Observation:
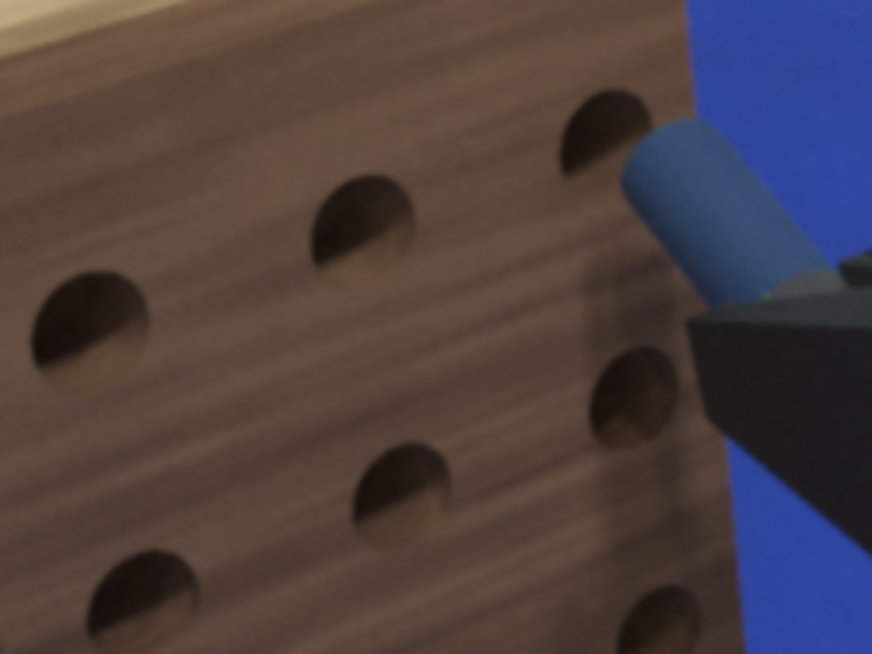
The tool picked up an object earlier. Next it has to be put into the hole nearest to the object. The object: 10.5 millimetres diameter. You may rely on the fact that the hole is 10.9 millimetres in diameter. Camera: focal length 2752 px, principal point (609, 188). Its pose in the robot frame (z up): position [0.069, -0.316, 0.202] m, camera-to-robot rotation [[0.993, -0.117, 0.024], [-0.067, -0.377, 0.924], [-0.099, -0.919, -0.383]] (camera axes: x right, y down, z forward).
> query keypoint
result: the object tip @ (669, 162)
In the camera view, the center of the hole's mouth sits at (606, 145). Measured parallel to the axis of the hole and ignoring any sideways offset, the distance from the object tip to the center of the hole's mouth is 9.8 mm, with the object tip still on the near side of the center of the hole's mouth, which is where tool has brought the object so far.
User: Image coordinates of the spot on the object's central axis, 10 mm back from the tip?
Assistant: (723, 230)

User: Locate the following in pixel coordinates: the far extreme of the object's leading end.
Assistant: (705, 175)

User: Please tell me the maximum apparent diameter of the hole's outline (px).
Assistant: 117

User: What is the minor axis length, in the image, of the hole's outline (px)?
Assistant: 90

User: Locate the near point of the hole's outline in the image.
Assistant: (564, 127)

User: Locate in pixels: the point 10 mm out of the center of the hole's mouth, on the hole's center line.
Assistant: (671, 172)

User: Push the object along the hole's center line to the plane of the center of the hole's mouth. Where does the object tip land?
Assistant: (605, 136)

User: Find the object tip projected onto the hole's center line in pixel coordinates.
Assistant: (670, 171)

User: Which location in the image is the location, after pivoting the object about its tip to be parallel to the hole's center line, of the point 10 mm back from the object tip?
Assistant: (738, 190)

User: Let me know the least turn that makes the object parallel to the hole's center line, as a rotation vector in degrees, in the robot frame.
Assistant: [-17, -11, 8]

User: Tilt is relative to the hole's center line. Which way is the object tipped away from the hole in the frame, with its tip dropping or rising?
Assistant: rising

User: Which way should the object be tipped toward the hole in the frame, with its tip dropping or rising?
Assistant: dropping

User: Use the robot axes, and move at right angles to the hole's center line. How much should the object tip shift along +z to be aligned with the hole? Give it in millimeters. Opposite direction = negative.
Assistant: -0.9

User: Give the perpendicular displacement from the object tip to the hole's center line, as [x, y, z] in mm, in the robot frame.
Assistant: [0.0, 0.0, -0.9]

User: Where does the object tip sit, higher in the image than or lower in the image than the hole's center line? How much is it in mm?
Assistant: 0.7 mm higher

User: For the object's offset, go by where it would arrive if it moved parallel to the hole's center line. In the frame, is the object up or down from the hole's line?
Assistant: It's up from the line in the frame.
